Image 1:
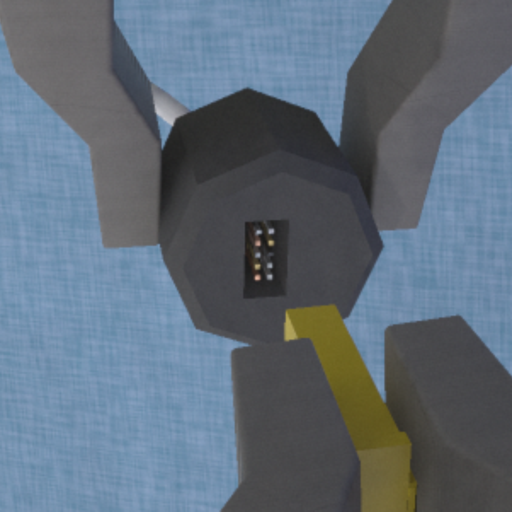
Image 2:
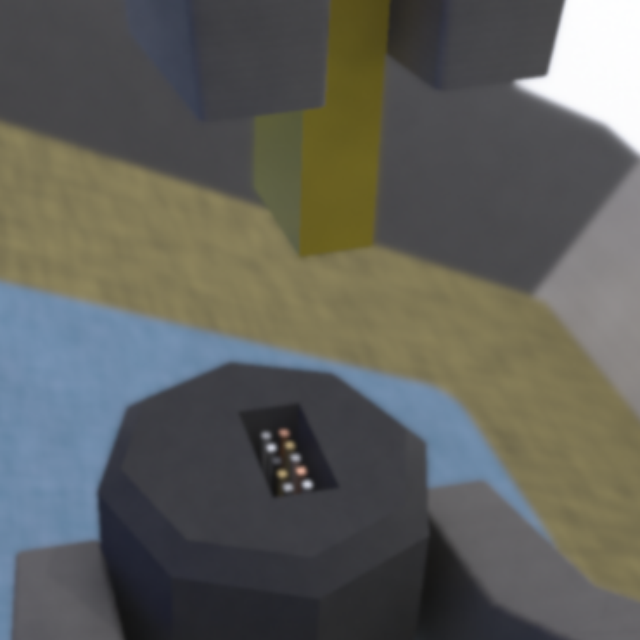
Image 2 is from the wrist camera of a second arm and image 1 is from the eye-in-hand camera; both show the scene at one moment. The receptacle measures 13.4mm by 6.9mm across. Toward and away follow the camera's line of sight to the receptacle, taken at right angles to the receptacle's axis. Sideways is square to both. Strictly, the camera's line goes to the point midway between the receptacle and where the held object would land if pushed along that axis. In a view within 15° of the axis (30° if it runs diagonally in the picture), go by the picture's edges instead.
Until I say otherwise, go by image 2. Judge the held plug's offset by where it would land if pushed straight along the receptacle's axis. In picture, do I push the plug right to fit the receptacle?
No

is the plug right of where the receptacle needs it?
yes

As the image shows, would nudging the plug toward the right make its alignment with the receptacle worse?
Yes

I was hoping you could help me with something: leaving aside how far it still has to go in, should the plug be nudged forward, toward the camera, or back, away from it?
back

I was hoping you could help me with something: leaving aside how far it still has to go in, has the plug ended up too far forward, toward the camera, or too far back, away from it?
forward

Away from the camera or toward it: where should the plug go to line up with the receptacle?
Away from it

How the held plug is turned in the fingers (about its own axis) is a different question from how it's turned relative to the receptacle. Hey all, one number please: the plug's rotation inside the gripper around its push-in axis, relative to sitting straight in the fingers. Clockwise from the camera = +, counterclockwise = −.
3°

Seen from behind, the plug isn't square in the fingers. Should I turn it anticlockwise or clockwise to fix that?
anticlockwise

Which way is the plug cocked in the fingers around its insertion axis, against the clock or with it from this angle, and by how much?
With the clock, 3°
